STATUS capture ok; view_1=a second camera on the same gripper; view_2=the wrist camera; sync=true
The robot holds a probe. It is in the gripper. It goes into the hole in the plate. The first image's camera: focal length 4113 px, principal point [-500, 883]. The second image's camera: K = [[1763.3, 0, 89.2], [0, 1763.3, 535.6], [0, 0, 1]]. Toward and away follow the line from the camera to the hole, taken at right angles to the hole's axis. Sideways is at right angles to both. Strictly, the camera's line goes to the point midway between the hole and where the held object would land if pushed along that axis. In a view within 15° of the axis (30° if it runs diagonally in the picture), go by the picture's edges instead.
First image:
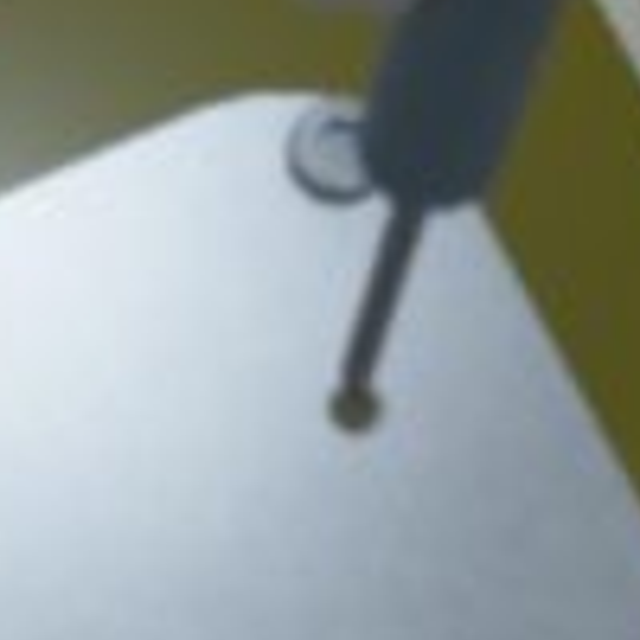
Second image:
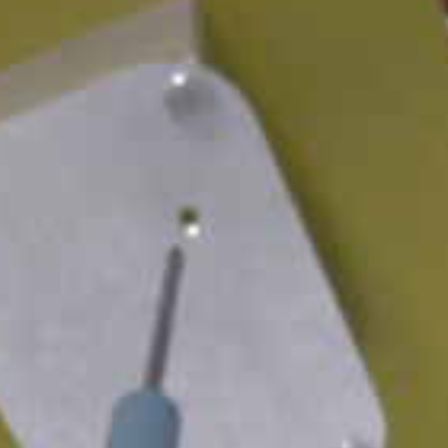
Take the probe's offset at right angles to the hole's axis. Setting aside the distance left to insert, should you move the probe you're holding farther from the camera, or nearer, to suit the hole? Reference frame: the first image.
Farther

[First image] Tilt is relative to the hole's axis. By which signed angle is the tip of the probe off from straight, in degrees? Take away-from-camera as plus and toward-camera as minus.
+4°

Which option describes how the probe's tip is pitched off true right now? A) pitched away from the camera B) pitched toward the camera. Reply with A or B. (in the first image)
A

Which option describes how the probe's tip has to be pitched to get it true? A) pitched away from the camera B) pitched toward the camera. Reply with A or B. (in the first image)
B

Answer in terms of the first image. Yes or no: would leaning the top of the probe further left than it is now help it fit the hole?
no

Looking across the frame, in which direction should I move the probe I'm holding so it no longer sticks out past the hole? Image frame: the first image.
To the right.
